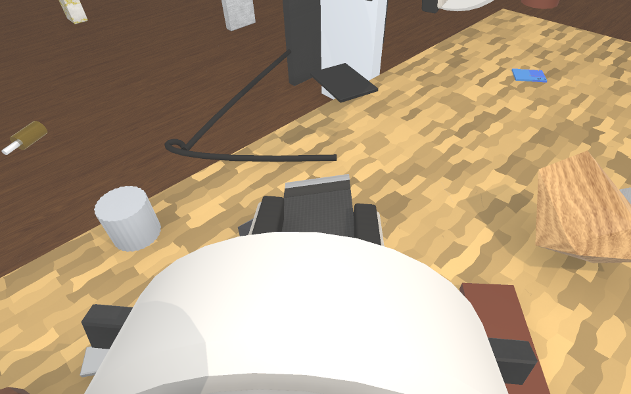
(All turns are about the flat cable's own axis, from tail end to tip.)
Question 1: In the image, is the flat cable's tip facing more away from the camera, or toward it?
Away

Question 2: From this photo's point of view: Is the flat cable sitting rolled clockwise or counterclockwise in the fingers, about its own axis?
Counterclockwise

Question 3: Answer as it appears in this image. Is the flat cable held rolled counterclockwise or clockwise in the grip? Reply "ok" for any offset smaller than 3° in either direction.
Counterclockwise

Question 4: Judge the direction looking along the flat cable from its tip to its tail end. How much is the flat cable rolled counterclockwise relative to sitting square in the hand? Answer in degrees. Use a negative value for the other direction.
-13
